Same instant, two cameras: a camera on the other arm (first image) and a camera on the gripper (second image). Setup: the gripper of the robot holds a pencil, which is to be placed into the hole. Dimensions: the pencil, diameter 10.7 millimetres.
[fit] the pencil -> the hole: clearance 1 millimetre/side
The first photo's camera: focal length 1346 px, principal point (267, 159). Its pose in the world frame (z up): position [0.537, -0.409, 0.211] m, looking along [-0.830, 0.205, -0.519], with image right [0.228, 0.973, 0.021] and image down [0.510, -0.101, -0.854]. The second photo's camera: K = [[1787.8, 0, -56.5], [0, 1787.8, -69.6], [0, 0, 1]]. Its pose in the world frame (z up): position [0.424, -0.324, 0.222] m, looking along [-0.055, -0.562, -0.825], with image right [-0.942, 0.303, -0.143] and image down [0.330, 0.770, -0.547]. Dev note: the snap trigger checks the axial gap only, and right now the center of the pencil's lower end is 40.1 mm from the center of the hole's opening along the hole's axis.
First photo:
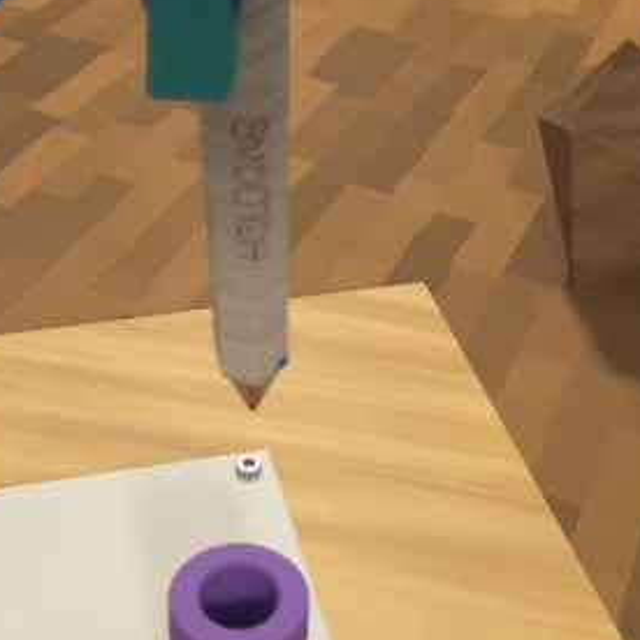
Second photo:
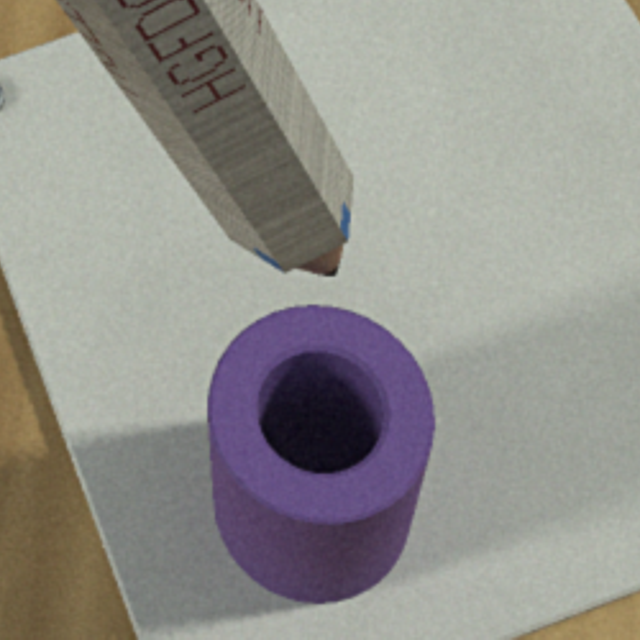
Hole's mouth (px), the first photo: (238, 595)
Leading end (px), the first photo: (252, 407)
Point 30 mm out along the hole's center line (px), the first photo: (241, 456)
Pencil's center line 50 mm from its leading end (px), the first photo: (245, 170)
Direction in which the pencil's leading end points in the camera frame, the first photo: [0.01, 0.69, 0.73]
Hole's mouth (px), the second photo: (319, 409)
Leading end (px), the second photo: (331, 270)
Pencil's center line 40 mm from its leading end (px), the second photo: (187, 45)
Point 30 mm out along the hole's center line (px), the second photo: (330, 298)
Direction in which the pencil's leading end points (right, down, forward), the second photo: [0.40, 0.51, 0.76]
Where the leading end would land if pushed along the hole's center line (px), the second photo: (317, 425)
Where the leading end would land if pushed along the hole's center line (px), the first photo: (248, 598)
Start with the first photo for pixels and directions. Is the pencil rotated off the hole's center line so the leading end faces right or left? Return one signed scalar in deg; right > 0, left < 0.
2
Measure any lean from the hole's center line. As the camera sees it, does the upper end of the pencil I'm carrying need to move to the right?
Yes
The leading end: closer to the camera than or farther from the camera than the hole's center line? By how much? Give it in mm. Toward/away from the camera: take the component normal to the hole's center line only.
Closer, 0.6 mm
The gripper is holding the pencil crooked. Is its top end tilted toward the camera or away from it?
toward
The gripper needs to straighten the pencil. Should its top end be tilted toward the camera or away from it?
away
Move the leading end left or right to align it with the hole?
Left
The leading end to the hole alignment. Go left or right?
Left
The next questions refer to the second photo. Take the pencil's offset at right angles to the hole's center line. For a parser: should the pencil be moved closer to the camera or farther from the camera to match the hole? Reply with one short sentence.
It should be moved farther from the camera.
